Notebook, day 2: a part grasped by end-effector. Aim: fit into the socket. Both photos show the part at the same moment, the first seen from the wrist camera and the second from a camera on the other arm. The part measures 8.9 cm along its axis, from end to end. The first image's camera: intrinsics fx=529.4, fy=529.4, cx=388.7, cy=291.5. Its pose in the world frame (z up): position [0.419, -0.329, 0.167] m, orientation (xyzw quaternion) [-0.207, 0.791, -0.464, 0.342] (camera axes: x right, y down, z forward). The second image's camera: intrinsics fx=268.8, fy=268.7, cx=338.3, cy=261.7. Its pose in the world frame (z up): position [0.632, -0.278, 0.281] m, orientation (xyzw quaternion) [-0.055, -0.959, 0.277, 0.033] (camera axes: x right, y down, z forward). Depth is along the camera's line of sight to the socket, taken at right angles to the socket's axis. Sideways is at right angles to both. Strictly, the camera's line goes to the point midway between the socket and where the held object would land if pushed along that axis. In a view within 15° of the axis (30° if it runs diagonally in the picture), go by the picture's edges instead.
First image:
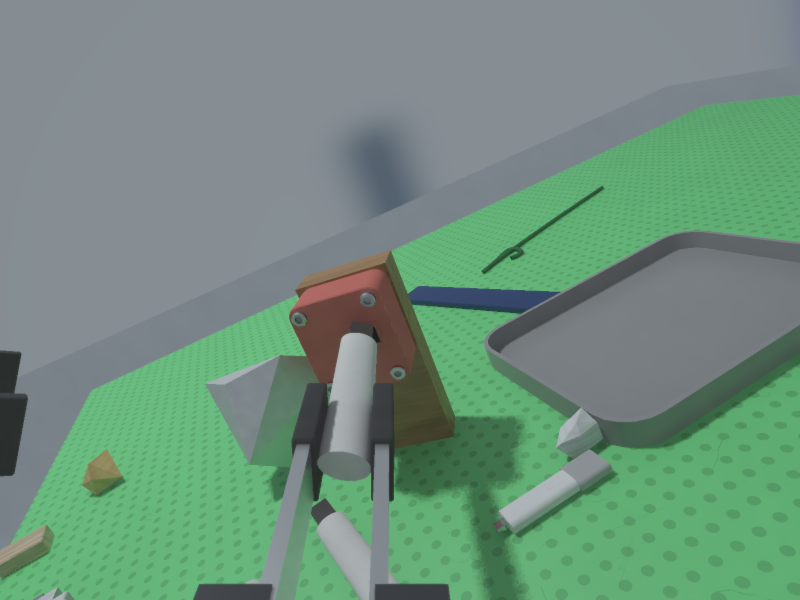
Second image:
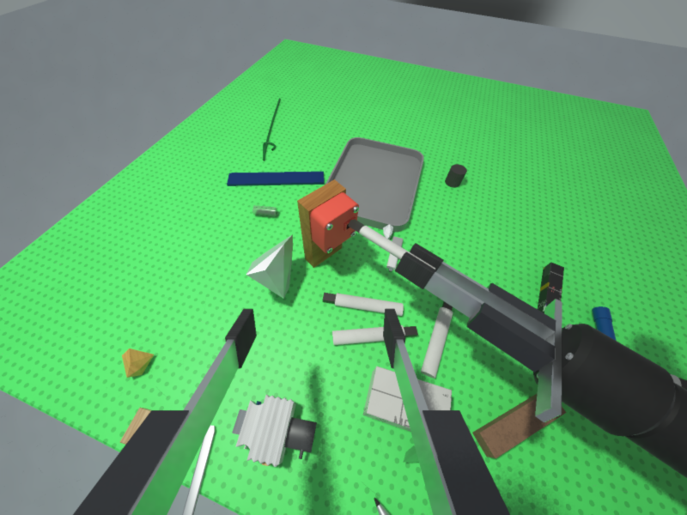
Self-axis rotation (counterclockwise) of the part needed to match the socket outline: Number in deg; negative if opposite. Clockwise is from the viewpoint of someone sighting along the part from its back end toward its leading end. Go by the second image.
+35
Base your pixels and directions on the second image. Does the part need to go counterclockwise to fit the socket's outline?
Yes
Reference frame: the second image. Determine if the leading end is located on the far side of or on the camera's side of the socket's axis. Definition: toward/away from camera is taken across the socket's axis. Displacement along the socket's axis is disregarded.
Camera's side
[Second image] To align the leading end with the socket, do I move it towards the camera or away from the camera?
Away
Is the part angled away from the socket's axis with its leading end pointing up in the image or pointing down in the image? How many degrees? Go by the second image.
Down, 8°
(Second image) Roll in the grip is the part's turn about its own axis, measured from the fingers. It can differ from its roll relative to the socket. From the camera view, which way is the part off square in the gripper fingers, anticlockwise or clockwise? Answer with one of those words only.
clockwise
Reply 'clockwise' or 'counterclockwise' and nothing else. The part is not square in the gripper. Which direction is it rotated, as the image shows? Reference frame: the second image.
clockwise
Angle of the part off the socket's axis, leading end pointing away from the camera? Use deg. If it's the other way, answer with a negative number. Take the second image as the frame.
-5
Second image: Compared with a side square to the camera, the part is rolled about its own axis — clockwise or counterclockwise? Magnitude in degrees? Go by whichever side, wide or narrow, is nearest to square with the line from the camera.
Unclear from this view: probably between 1° clockwise and 48° counterclockwise. A closer look or another angle would help.
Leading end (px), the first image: (360, 329)
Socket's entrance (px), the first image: (366, 337)
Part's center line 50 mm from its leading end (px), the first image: (353, 390)
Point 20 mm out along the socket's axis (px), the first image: (356, 361)
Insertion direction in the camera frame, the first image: [0.15, -0.41, 0.90]
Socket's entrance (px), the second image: (350, 224)
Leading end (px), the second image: (351, 222)
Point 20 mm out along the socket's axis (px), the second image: (364, 237)
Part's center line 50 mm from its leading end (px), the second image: (394, 249)
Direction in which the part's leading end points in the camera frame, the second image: [-0.77, -0.54, 0.32]
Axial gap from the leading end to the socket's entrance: 0.0010 m
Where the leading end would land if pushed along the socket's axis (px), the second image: (350, 221)
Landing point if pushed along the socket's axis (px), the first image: (361, 327)
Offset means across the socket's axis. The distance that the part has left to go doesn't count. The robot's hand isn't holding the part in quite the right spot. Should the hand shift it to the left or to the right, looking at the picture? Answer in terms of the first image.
It should shift it to the right.
